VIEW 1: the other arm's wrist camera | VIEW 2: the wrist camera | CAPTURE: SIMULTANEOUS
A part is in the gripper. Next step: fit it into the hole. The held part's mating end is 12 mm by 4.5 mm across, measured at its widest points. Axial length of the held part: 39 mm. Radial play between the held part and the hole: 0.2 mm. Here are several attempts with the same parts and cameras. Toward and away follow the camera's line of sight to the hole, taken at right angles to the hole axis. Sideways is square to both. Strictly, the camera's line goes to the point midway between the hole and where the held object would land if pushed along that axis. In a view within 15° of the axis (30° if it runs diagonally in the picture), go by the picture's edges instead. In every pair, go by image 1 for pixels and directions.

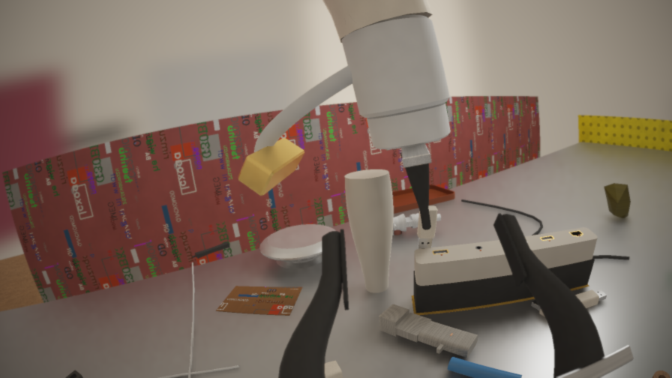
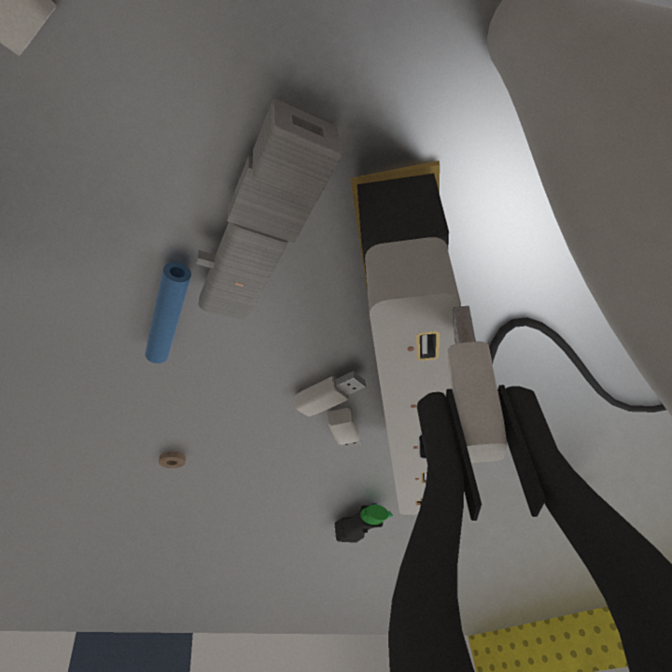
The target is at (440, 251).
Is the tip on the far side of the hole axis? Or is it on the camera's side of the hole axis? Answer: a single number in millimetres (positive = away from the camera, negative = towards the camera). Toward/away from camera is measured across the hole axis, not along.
6.8

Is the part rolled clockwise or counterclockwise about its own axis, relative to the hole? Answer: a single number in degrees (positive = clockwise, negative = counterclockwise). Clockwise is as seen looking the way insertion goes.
-4

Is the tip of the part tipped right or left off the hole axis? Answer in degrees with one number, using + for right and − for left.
-7
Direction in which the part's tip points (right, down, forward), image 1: [0.02, 0.93, 0.36]

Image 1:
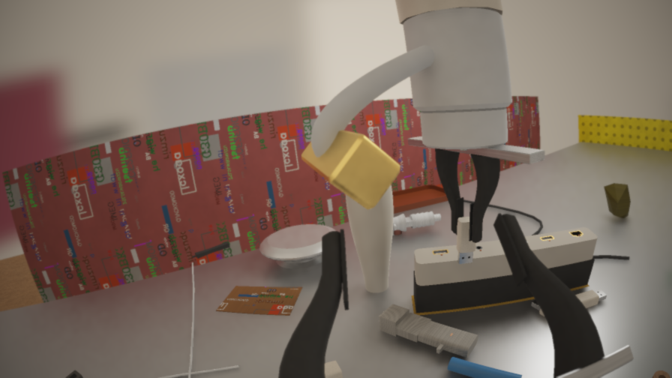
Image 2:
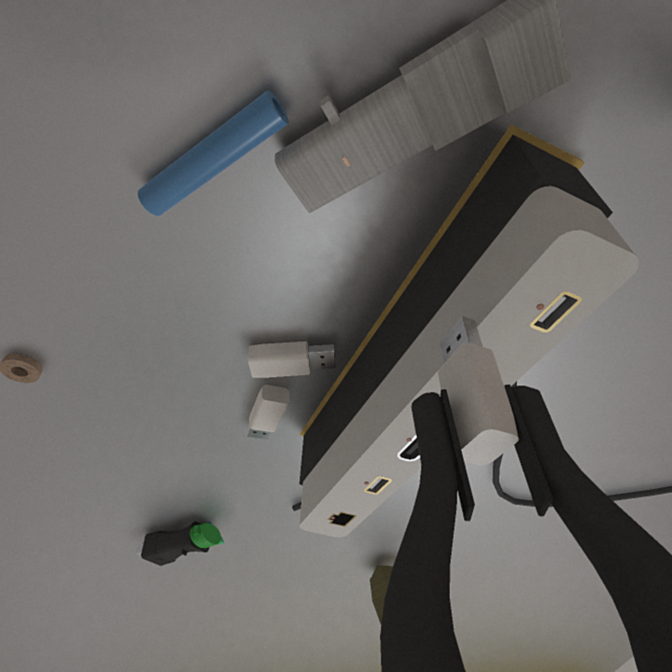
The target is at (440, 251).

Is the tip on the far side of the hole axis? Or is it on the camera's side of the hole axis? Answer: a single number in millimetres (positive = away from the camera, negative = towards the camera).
-16.1

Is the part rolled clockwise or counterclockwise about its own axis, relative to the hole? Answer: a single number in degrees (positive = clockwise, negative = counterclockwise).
-1

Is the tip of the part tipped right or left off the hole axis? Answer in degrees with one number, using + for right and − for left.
0
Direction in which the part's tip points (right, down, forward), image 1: [0.12, 0.95, 0.29]

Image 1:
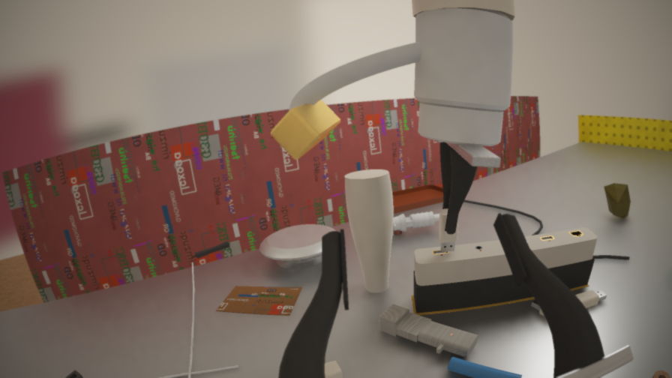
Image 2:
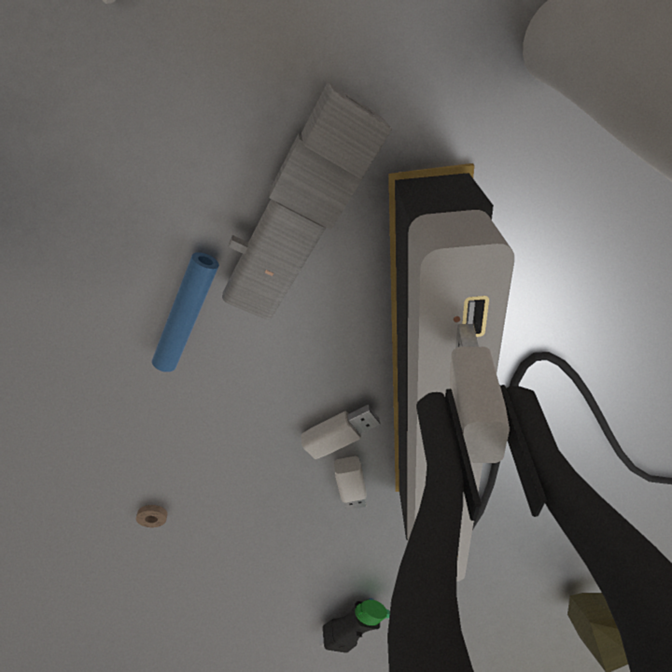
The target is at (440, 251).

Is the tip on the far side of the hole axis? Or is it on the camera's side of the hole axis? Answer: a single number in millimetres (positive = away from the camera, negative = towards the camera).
-2.3

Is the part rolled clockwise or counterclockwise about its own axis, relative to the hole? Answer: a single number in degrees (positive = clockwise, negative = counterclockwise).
0

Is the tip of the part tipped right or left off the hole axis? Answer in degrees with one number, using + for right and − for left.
-1
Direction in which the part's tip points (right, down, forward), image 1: [0.15, 0.90, 0.42]

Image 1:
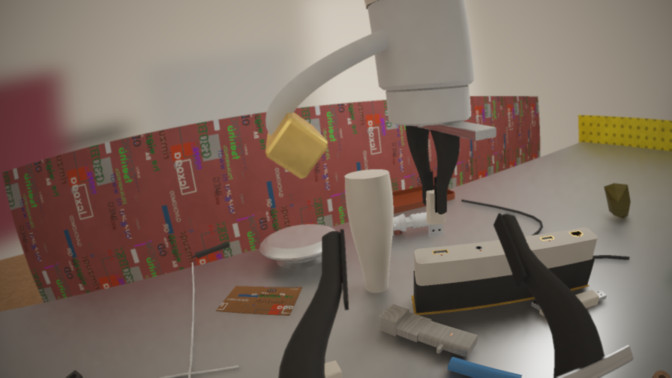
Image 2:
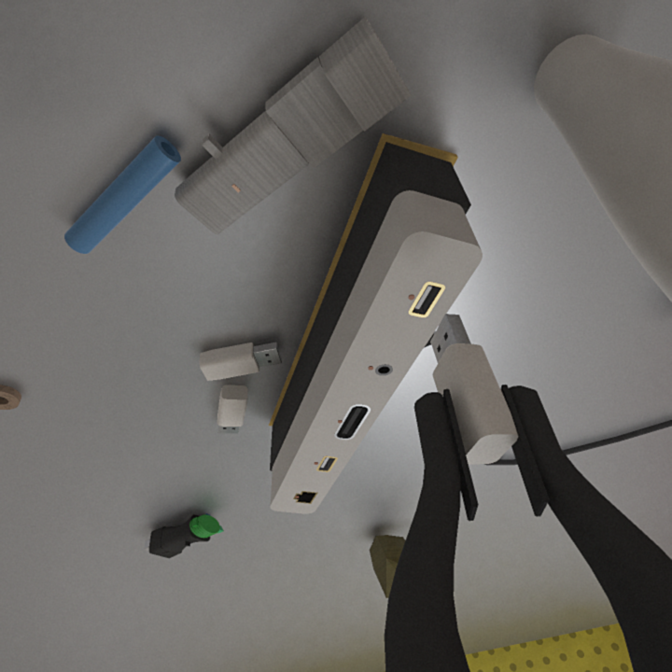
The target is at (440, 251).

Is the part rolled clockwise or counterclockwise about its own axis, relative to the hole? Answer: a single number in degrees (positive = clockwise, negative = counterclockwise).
-6

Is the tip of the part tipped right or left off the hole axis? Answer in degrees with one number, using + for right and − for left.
0
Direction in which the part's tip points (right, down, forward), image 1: [0.10, 0.97, 0.24]

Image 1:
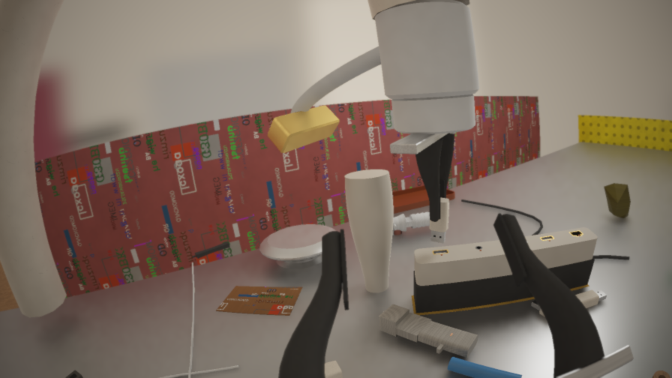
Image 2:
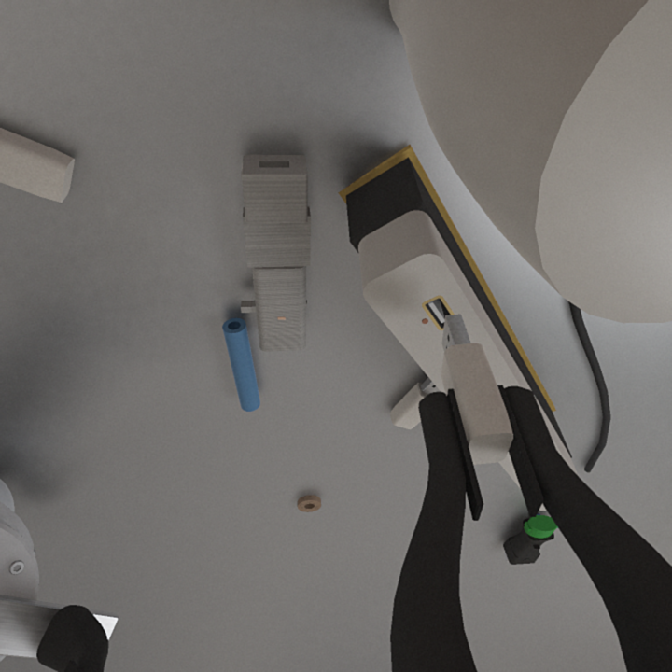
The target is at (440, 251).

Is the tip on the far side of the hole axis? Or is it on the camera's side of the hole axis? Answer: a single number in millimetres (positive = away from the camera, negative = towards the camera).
1.9

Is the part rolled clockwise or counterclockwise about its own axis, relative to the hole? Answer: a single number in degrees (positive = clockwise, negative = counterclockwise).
28

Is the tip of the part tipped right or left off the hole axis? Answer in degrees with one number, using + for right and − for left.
-3
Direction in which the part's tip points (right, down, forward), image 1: [0.09, 0.94, 0.32]
